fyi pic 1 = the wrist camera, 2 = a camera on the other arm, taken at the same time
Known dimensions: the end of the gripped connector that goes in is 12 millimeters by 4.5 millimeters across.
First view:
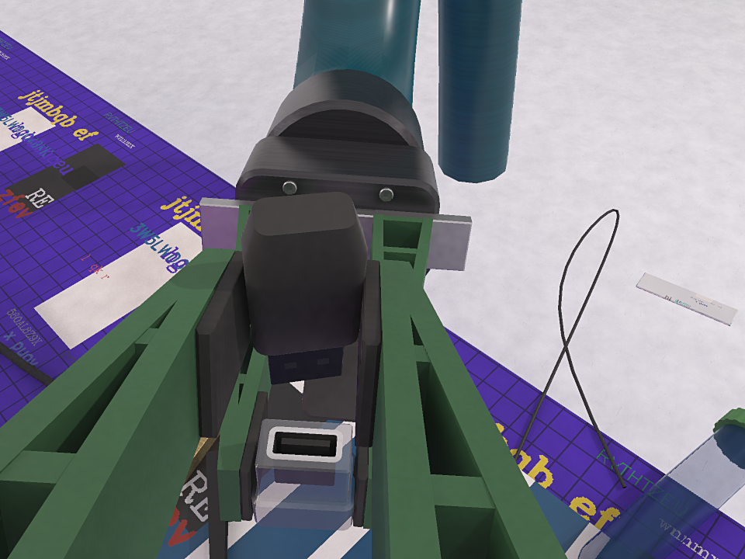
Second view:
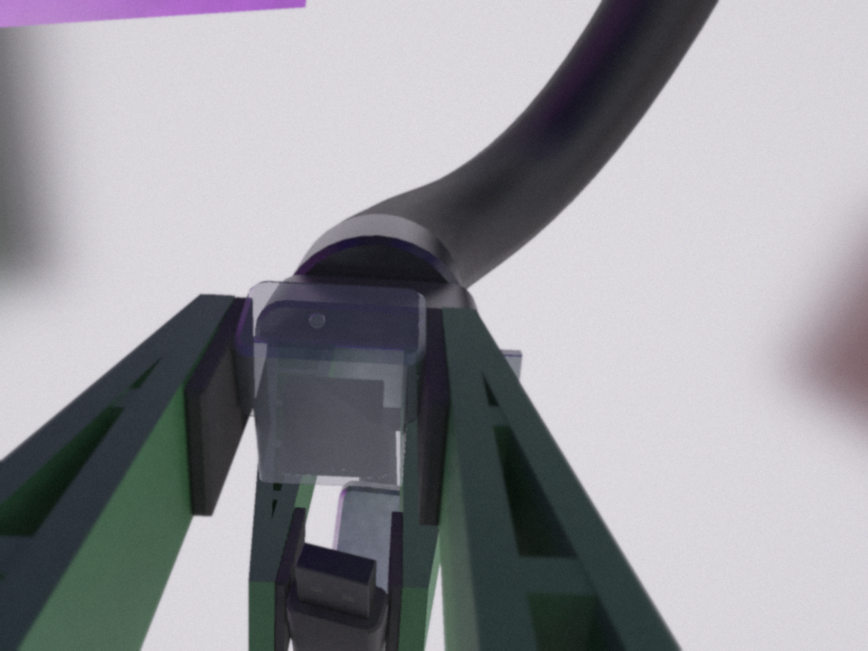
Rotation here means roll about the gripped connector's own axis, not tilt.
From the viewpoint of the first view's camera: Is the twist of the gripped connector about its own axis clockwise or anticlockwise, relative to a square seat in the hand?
anticlockwise
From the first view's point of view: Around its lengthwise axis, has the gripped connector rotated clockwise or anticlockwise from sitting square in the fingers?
anticlockwise
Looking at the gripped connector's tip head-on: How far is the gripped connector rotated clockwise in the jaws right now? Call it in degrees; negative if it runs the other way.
13
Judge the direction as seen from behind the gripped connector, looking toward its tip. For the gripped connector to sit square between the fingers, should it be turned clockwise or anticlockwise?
clockwise
